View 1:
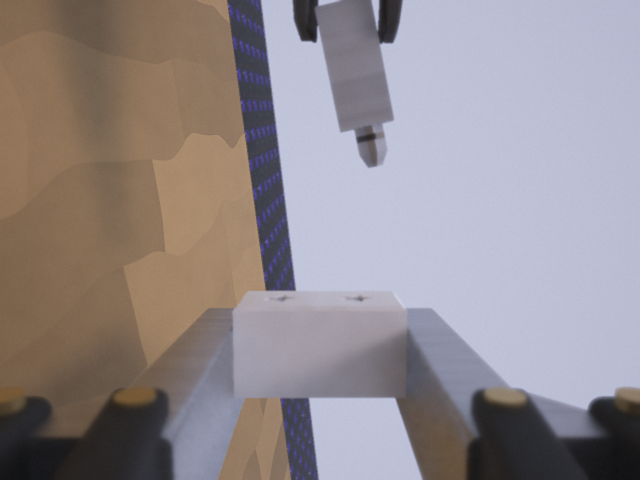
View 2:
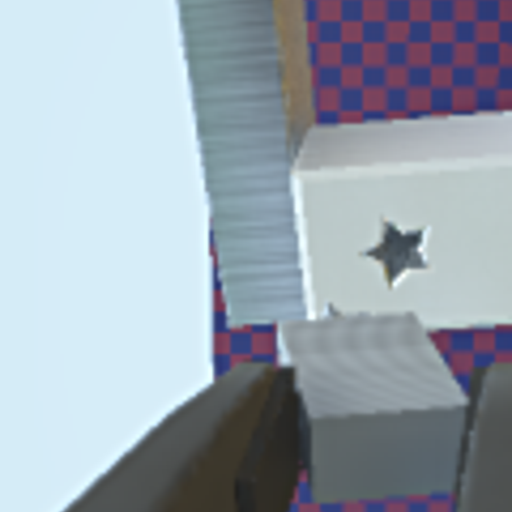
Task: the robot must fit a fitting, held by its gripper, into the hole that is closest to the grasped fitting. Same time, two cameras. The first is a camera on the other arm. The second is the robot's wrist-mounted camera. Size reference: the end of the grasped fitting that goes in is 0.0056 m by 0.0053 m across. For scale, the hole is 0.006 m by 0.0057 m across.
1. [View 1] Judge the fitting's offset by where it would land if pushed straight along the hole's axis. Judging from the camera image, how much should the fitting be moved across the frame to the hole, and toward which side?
3.6 mm toward the left
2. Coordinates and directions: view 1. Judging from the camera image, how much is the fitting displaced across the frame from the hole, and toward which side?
3.6 mm toward the right
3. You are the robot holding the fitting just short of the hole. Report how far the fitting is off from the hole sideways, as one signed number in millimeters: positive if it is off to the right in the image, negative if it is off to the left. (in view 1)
+3.6 mm
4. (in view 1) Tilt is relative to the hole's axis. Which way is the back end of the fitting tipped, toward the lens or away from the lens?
Toward the lens
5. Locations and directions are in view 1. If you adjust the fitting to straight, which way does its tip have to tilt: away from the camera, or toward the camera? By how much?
Toward the camera, 4.2 degrees
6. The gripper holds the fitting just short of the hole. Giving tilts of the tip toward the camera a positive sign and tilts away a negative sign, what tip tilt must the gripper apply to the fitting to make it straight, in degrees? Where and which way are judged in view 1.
+4.2°
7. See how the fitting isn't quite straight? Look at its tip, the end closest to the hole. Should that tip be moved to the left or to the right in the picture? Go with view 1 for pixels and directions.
Left
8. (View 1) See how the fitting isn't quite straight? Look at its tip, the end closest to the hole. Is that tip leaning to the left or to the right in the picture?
Right
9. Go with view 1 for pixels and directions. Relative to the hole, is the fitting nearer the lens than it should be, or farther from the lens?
Nearer
